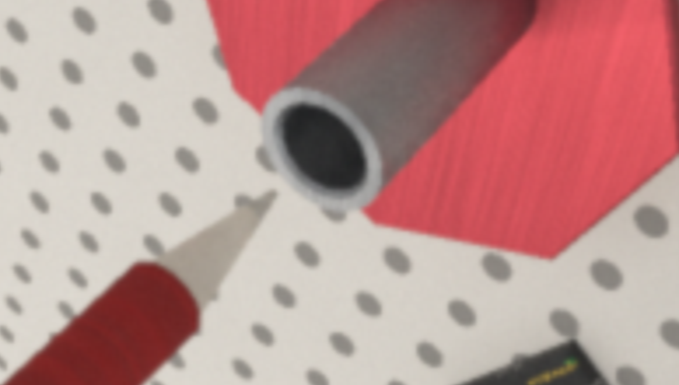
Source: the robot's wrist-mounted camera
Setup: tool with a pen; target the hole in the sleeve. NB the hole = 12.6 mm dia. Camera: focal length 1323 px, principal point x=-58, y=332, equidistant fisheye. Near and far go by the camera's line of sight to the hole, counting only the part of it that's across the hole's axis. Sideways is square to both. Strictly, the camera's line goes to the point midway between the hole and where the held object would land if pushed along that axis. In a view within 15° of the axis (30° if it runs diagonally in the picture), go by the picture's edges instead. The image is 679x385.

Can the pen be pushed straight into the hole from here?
Yes. It's lined up and straight, so push it straight in.
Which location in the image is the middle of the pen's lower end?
x=274, y=192
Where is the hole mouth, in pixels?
x=320, y=151
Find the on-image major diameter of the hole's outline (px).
101 px
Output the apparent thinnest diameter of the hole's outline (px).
66 px
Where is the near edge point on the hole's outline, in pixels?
x=344, y=127
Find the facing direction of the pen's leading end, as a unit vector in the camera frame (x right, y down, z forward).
[0.69, -0.59, 0.42]
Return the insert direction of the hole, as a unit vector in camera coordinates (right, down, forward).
[0.69, -0.59, 0.42]
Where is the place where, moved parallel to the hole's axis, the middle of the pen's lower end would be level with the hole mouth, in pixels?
x=316, y=152
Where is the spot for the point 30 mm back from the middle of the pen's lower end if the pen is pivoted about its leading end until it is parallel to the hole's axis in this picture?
x=119, y=341
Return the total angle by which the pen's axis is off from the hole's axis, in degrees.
0 degrees
